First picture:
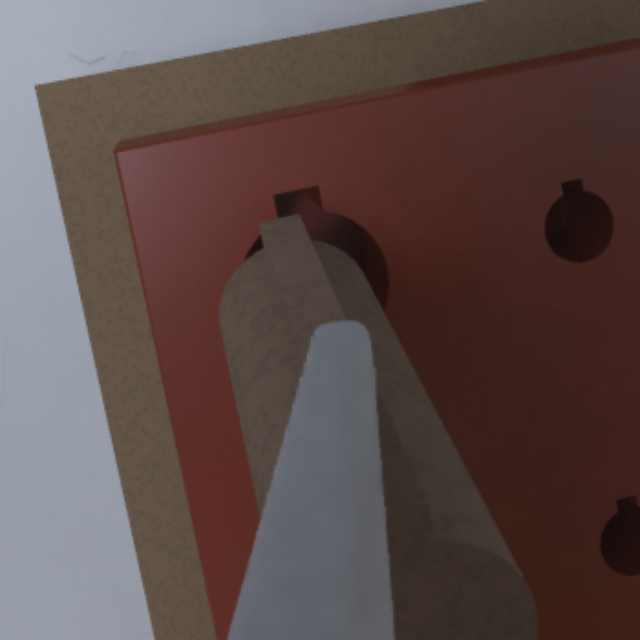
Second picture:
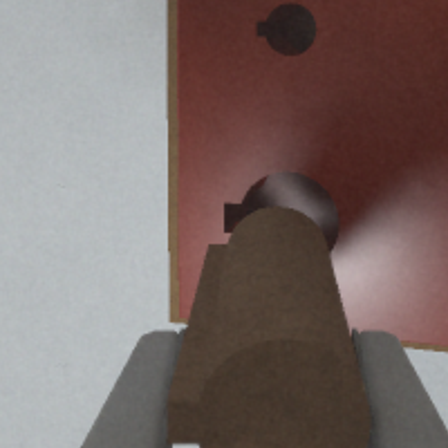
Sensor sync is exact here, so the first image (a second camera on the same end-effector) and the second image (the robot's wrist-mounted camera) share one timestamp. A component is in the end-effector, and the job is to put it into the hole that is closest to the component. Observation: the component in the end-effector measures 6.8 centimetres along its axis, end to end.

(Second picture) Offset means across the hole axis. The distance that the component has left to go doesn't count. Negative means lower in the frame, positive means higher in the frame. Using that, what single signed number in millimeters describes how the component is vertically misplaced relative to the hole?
-4.4 mm
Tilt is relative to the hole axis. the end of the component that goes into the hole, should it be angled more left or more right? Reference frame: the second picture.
right
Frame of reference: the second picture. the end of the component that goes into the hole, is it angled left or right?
left
